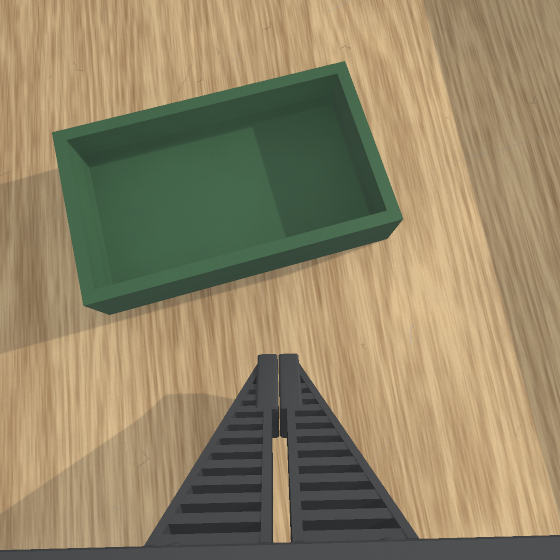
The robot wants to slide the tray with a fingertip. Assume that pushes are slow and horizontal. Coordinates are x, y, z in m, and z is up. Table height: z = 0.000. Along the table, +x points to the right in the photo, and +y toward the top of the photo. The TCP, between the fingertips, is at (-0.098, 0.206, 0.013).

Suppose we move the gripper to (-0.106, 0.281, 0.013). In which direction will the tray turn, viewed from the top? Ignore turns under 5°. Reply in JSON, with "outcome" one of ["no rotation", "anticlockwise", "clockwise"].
{"outcome": "anticlockwise"}

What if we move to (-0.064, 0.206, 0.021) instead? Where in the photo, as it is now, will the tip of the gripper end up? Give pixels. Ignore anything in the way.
(397, 367)

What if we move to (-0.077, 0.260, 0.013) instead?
(341, 199)
